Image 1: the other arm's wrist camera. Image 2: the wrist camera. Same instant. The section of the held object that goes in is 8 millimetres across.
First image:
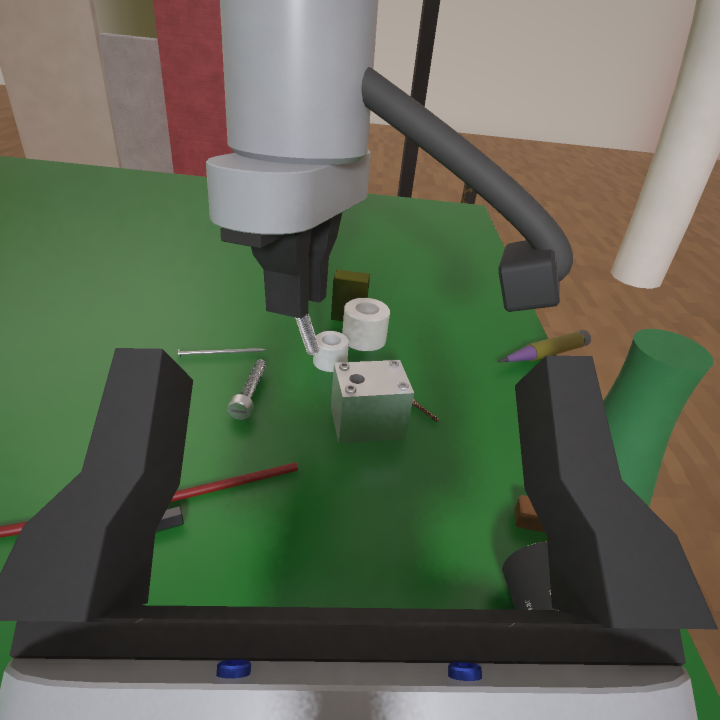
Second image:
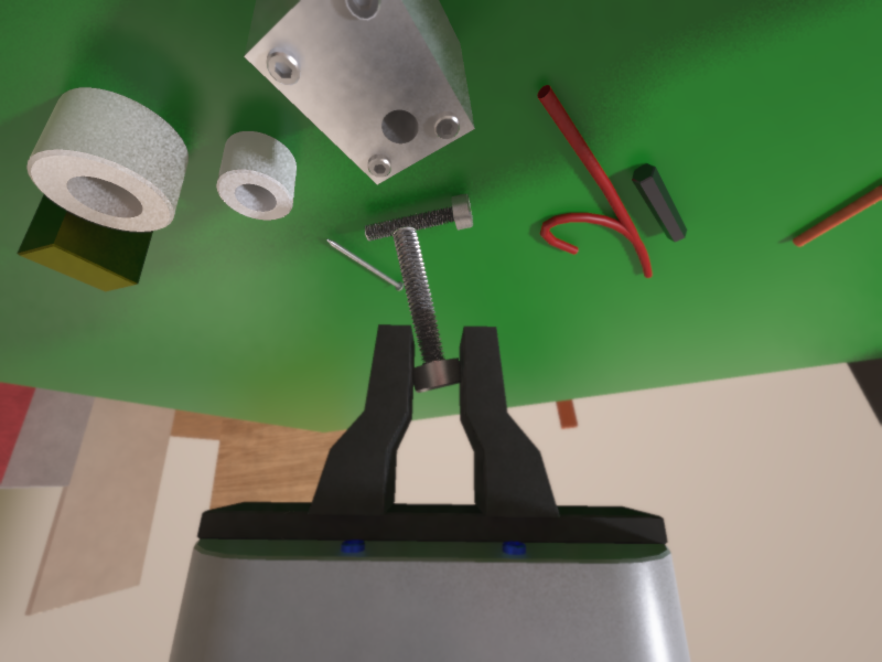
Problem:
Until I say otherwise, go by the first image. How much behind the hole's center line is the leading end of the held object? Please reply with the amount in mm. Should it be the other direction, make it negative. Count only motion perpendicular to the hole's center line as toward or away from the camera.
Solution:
12

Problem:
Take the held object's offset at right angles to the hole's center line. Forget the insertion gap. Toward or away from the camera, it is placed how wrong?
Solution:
Too far away from the camera

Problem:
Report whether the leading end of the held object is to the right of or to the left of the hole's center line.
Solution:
left

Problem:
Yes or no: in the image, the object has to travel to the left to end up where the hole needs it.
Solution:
No

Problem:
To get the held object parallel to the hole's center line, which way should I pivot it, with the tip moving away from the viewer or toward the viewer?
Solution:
toward

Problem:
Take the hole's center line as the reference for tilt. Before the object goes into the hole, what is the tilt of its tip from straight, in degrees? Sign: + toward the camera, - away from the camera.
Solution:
-4°

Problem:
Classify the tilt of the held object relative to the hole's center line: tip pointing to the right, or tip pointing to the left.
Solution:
right

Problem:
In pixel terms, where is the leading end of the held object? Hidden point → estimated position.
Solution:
[313, 351]

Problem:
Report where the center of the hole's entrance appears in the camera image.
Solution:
[357, 378]

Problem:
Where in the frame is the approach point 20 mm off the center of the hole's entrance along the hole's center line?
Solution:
[360, 351]

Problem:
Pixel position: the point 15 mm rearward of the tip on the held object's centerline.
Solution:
[307, 331]

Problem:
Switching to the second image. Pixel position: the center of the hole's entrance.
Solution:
[400, 127]

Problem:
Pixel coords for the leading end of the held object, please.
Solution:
[404, 231]

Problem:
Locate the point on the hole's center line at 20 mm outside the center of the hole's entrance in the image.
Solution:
[403, 186]

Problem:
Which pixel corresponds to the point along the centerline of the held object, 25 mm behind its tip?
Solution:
[420, 304]

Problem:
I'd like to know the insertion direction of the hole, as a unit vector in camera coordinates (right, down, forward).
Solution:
[-0.08, -0.92, 0.39]

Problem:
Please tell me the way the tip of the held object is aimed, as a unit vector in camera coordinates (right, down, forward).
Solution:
[-0.23, -0.96, 0.14]

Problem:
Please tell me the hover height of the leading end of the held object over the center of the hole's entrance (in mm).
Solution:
9

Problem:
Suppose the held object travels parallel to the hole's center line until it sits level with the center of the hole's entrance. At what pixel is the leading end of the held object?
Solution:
[402, 209]

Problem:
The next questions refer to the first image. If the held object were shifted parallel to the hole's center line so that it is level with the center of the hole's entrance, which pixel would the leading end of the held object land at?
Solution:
[312, 363]
